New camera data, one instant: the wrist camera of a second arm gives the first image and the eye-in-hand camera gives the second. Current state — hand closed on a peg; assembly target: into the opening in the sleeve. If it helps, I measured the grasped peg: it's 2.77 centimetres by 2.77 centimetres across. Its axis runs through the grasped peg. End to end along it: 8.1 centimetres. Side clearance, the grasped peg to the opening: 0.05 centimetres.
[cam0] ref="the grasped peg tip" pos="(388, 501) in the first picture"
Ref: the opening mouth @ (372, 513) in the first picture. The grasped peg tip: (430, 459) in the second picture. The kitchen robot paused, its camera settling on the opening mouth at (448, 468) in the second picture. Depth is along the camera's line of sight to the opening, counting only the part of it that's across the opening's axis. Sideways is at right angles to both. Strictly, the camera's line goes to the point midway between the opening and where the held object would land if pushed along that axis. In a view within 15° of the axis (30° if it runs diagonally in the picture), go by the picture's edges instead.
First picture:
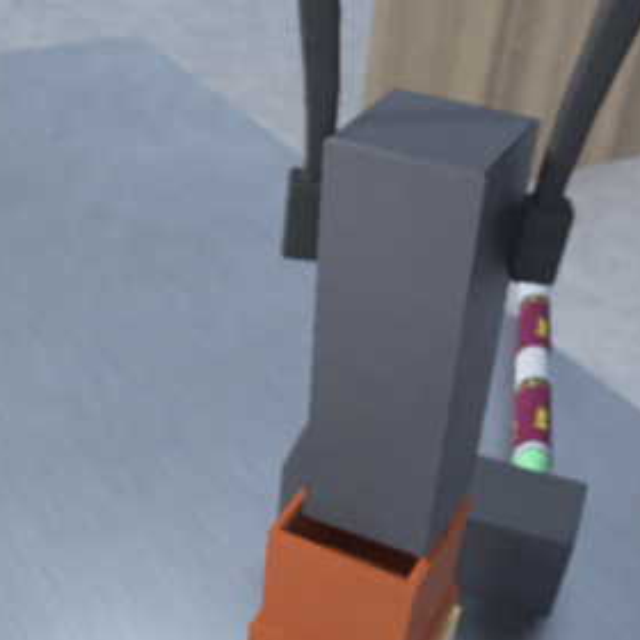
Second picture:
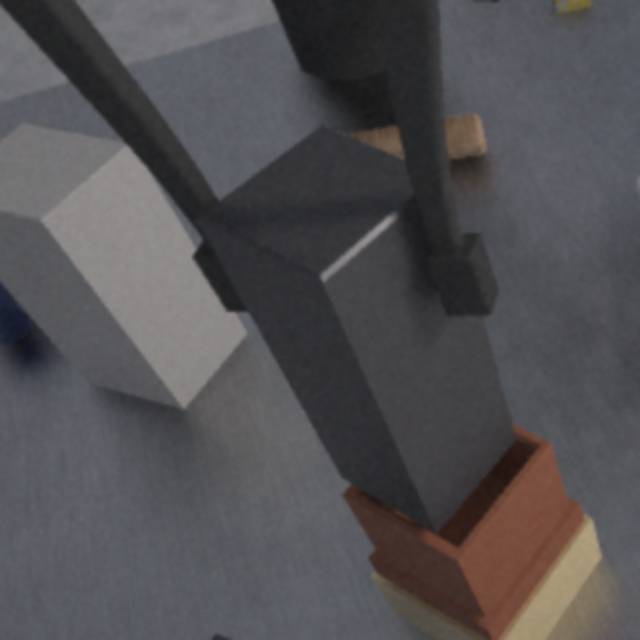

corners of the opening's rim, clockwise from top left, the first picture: (340, 456), (456, 499), (408, 577), (284, 528)
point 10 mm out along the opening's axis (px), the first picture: (378, 478)
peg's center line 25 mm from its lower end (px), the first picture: (400, 405)
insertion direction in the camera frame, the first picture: [-0.08, 0.72, 0.69]
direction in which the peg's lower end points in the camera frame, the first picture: [-0.04, 0.74, 0.67]
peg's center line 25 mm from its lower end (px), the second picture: (404, 394)
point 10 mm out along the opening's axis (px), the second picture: (437, 443)
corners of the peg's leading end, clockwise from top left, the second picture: (425, 394), (512, 441), (436, 531), (346, 477)
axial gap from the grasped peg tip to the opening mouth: 3.7 mm
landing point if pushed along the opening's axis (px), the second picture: (434, 468)
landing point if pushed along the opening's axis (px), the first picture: (386, 514)

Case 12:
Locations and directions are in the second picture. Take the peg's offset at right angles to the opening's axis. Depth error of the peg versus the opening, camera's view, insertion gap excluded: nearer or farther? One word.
farther

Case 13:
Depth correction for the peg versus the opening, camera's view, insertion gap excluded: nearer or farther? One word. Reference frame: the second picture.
nearer

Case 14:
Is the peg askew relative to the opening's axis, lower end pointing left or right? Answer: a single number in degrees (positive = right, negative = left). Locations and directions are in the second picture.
-1

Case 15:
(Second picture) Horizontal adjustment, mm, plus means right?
2.6 mm

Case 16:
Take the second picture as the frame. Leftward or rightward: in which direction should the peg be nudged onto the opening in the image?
Rightward

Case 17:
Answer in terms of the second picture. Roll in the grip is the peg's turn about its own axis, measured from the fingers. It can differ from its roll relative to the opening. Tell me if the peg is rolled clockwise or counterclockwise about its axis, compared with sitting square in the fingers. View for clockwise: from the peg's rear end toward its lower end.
clockwise

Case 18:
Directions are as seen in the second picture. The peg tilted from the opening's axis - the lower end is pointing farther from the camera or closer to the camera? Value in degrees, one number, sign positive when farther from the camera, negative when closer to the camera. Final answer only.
+2

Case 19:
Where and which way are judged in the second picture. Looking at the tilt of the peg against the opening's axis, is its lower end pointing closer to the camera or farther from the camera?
farther

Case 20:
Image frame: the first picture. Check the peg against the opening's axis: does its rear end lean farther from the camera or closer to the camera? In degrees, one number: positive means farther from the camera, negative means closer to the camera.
+1

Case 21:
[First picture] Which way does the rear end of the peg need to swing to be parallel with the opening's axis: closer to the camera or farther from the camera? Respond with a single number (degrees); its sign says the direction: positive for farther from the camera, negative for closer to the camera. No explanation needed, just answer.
-1
